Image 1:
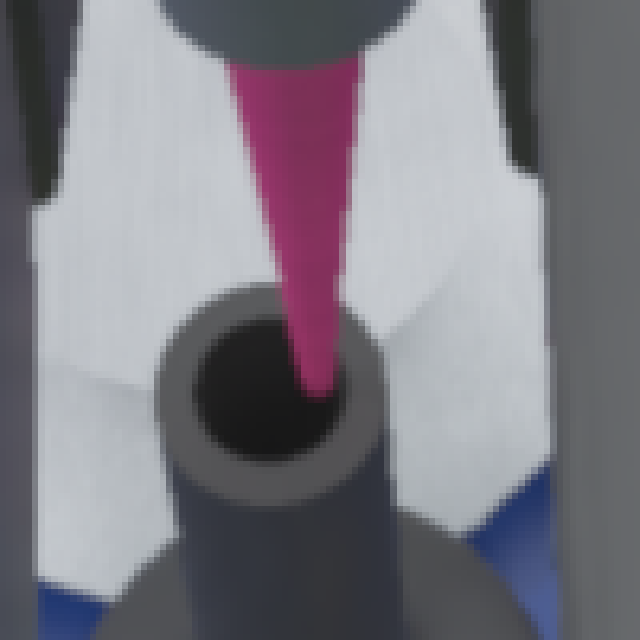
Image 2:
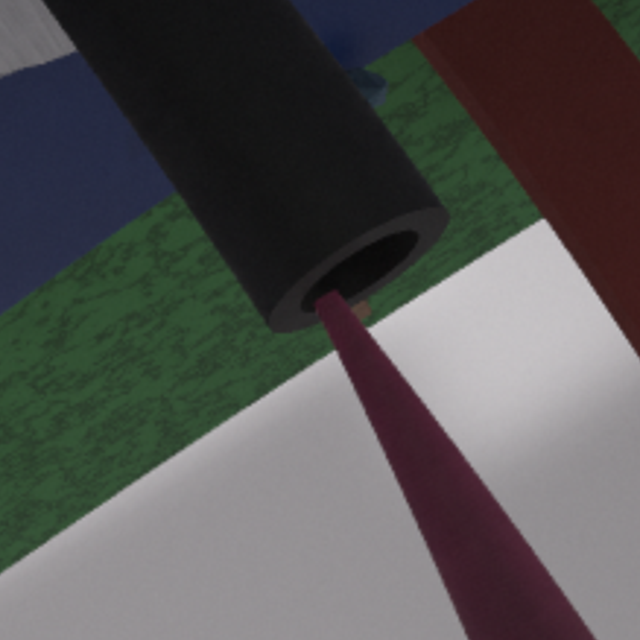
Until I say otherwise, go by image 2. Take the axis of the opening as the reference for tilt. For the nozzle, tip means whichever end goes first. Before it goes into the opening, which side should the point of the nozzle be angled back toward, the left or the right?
It should be angled back toward the left.

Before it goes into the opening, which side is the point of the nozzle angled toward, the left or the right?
It's angled toward the right.

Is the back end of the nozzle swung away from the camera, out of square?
Yes

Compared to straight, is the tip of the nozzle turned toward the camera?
Yes

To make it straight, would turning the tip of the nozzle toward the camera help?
No

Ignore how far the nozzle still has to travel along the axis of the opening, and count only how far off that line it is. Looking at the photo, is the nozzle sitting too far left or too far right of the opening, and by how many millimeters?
Too far left, 3.6 mm
